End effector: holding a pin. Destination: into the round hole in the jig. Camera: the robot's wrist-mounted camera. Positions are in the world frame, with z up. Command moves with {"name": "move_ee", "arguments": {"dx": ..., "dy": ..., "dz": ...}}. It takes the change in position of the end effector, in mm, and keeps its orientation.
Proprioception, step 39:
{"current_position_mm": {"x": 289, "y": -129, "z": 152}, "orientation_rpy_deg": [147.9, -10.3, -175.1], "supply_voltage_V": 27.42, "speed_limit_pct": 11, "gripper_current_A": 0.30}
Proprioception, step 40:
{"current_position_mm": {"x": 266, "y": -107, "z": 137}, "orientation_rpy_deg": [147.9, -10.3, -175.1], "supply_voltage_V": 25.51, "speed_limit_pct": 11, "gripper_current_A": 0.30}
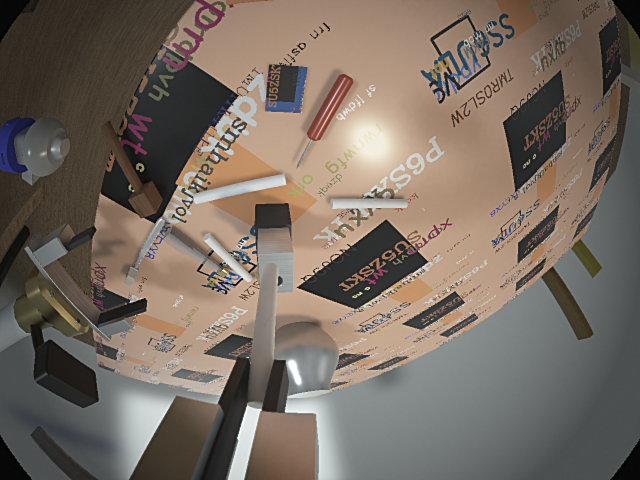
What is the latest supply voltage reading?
25.51 V
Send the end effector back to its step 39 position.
{"name": "move_ee", "arguments": {"dx": 23, "dy": -22, "dz": 15}}
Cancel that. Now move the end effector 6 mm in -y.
{"name": "move_ee", "arguments": {"dx": 0, "dy": -6, "dz": 0}}
